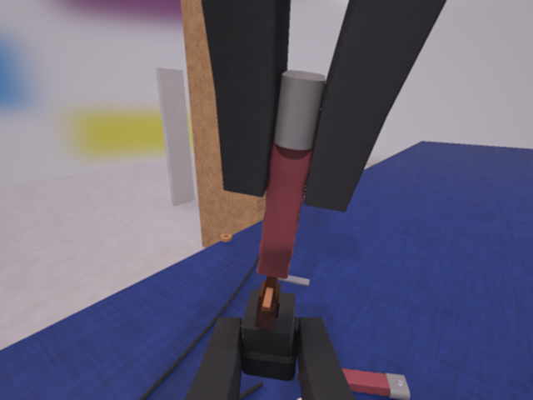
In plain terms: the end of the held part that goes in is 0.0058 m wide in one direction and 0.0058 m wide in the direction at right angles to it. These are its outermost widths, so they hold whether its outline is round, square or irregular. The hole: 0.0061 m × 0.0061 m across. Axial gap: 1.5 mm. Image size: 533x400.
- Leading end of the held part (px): (265, 320)
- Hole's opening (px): (269, 309)
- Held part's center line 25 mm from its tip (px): (274, 261)
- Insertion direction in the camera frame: [0.02, 0.87, 0.49]
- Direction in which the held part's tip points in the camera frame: [-0.11, 0.86, 0.51]
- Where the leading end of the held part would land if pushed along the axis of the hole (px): (265, 324)
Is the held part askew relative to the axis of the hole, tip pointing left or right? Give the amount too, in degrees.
8° left
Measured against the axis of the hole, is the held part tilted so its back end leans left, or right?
Right
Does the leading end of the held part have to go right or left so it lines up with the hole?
Right
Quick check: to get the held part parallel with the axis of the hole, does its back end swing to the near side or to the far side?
Far side
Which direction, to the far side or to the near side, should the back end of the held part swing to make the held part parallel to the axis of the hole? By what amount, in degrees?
2° to the far side
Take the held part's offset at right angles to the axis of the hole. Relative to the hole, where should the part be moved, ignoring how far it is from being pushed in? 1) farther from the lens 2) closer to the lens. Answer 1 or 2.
1
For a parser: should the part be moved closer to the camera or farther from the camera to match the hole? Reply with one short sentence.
It should be moved farther from the camera.
